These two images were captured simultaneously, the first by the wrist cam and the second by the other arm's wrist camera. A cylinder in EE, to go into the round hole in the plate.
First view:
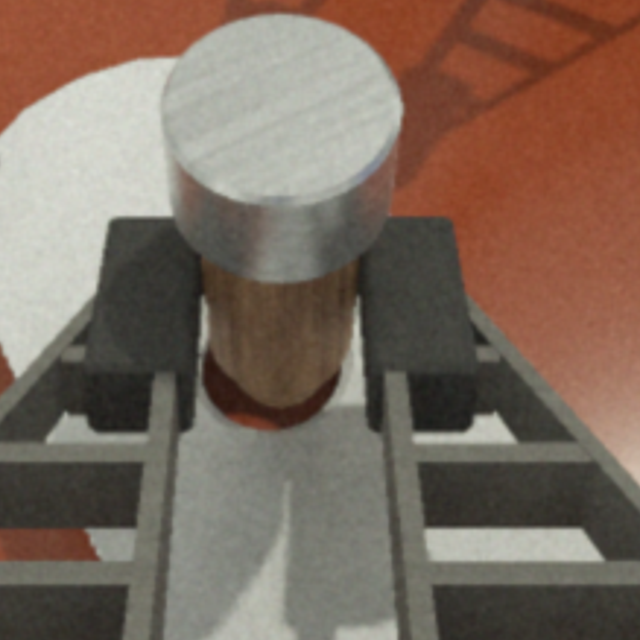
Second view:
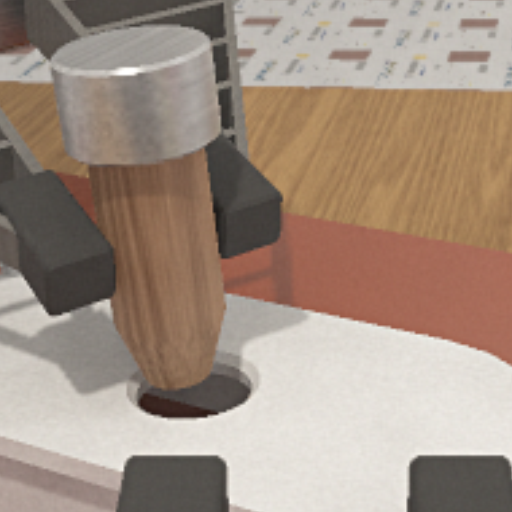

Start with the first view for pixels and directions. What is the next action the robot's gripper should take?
Tilt the cylinder's upper end 2° left, pivoting on its leading end. Shift the cylinder 1 mm left and 2 mm farther from the camera. Then slide it straight in.
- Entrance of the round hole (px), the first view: (270, 356)
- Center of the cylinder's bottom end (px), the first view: (280, 367)
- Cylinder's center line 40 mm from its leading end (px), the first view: (280, 102)
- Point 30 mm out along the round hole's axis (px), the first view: (252, 165)
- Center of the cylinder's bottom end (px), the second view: (178, 372)
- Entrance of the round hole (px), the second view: (193, 383)
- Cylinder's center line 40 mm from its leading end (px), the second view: (130, 49)
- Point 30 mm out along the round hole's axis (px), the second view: (172, 146)
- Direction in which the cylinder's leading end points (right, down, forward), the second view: [0.09, 0.93, 0.36]
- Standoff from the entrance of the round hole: 1 mm
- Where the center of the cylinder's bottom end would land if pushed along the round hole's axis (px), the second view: (179, 379)
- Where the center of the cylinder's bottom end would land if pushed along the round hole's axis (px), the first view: (281, 372)
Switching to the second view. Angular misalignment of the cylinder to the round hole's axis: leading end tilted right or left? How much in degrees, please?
Right, 3°
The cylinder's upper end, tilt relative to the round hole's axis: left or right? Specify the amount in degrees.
Left, 3°
